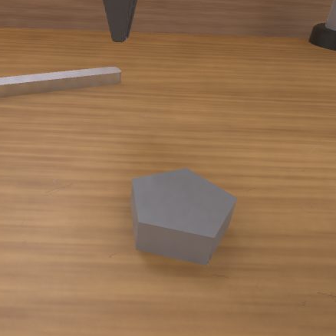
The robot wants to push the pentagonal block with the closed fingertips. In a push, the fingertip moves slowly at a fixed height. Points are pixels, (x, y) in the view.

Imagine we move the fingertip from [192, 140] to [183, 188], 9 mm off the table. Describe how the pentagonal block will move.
It slides along with almost no turn.
